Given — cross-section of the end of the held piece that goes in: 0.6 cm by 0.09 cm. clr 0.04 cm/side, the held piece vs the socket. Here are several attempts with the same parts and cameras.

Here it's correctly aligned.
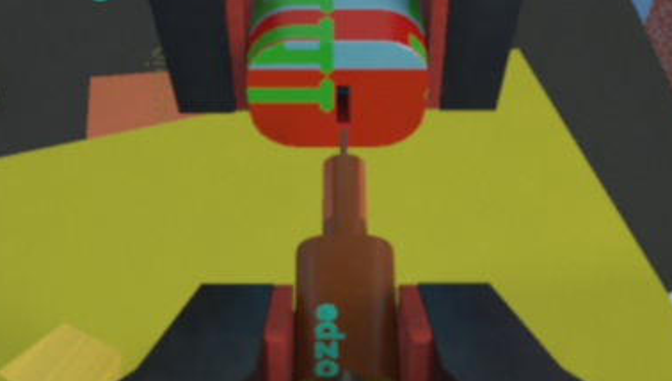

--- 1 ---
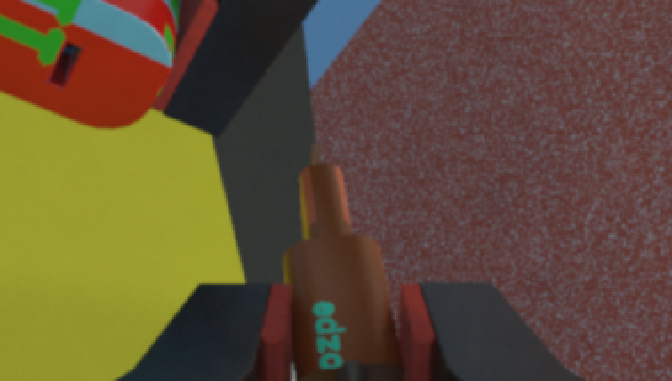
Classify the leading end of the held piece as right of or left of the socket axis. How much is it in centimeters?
right, 3.16 cm

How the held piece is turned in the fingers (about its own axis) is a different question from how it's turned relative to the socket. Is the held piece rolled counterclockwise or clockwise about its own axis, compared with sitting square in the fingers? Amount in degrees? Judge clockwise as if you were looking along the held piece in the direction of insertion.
0°

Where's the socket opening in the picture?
(64, 66)

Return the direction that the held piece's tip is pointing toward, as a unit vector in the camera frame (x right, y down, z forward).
[-0.11, -0.76, 0.64]

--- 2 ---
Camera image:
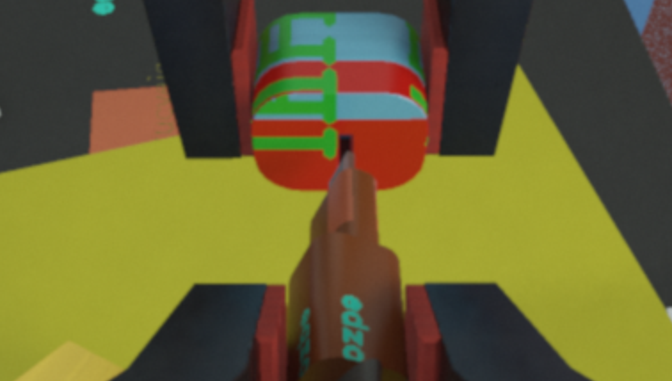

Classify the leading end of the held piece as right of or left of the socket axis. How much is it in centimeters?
left, 0.06 cm

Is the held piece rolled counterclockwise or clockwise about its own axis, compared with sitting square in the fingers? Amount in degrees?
clockwise, 24°

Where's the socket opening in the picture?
(345, 153)

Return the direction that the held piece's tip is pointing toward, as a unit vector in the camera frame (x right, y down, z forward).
[-0.01, -0.74, 0.67]

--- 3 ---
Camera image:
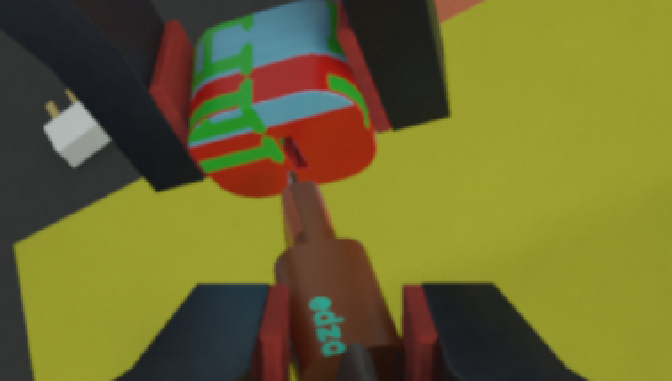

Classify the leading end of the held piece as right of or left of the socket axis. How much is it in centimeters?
left, 0.01 cm

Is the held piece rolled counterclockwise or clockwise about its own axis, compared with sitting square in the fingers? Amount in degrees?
counterclockwise, 2°

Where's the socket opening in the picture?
(293, 154)

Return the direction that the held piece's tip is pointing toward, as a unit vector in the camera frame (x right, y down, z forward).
[-0.21, -0.65, 0.73]

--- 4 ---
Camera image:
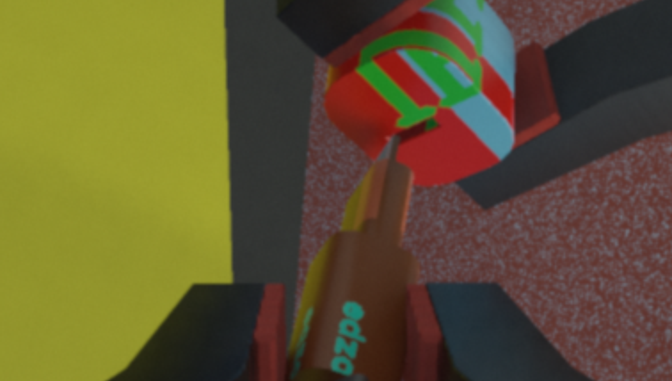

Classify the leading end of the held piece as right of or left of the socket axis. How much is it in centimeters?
left, 0.32 cm

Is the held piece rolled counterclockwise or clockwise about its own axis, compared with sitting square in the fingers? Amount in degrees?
clockwise, 22°

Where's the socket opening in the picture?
(413, 132)

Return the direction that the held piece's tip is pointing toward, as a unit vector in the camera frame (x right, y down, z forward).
[0.17, -0.80, 0.57]

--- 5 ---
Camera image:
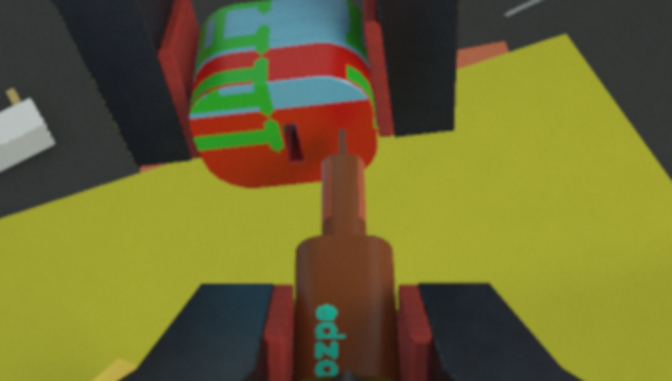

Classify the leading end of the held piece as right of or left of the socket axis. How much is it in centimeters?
right, 0.64 cm

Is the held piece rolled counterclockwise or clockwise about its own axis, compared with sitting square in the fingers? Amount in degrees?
0°

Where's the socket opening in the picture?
(292, 144)

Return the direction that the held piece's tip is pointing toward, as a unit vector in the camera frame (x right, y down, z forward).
[-0.01, -0.82, 0.57]

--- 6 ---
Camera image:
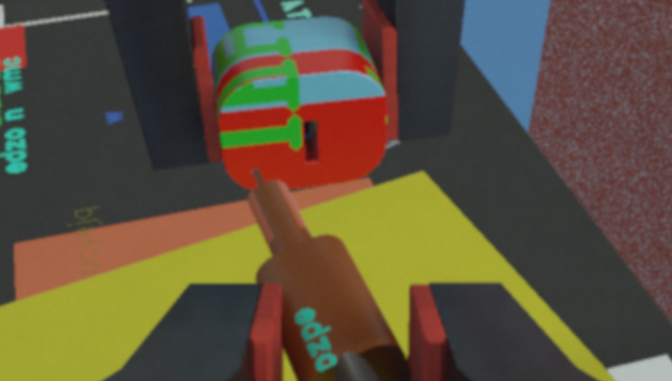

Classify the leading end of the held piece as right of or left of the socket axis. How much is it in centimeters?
left, 0.78 cm

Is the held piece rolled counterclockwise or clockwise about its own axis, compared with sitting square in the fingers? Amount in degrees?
counterclockwise, 16°

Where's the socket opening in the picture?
(310, 142)

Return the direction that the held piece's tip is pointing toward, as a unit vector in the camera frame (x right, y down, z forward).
[-0.34, -0.66, 0.67]

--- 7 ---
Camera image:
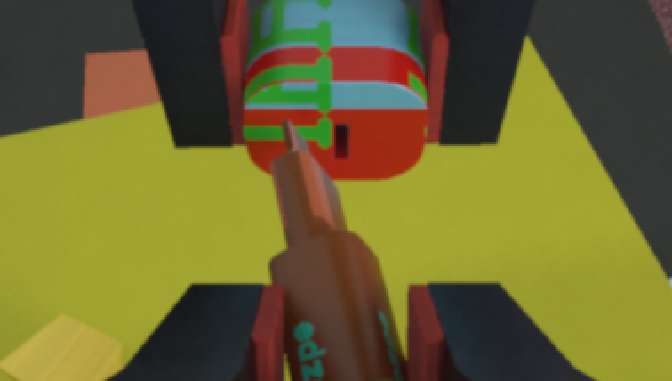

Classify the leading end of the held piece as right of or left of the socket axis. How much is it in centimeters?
left, 0.60 cm

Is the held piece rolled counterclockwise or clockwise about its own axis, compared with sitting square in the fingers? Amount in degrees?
counterclockwise, 23°

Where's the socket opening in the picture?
(341, 143)

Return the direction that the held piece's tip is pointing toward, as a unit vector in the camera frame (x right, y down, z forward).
[-0.20, -0.86, 0.47]
